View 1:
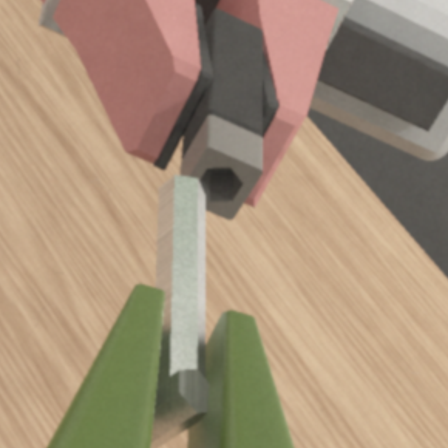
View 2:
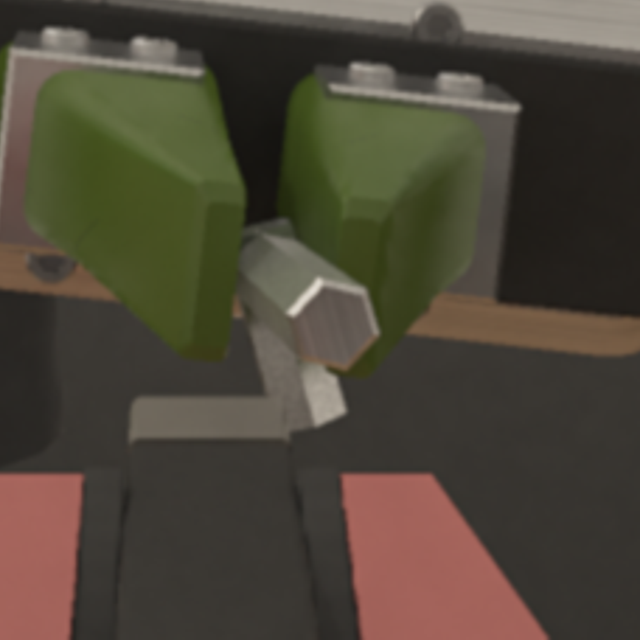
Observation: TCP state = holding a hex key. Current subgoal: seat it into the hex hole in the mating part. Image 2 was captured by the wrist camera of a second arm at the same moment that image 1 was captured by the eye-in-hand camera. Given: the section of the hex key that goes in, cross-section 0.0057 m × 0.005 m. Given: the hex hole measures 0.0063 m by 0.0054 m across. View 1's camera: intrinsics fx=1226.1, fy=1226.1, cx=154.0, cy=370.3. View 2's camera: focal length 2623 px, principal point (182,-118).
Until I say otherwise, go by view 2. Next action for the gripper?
Tilt the hex key's back end 6° to the right and 6° toward the viewer, pivoting on its tip. Turn it 16° anticlockwise, as seen from its back end. Shift the hex key 8 mm to the left and 4 mm away from the viewer. Then push it straight in.
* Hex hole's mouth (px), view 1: (219,184)
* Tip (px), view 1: (182,189)
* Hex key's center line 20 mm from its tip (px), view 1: (180,314)
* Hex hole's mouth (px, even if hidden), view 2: (208,480)
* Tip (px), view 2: (333,324)
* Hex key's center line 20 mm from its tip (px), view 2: (289,287)
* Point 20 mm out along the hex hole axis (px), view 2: (205,385)
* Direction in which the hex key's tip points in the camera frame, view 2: [0.09, -0.04, -0.99]
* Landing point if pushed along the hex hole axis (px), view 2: (347,381)
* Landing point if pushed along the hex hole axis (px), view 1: (186,130)
